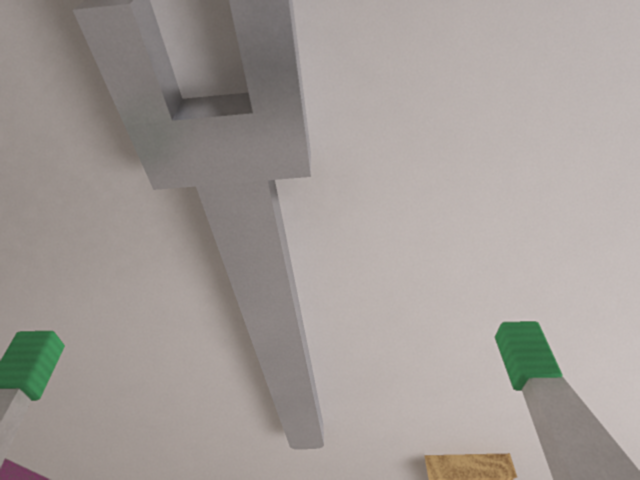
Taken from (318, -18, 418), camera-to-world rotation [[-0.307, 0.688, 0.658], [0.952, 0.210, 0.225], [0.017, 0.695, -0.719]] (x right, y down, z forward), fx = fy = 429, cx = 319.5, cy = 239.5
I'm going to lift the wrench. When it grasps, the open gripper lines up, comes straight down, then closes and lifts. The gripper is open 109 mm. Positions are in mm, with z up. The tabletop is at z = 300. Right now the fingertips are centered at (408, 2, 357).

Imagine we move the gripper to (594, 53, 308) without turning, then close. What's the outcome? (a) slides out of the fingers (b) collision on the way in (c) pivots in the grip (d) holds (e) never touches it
c

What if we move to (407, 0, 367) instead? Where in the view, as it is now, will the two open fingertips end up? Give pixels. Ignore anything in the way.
(35, 371) and (506, 361)

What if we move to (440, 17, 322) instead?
(155, 309) and (453, 304)

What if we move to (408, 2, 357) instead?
(62, 338) and (497, 329)
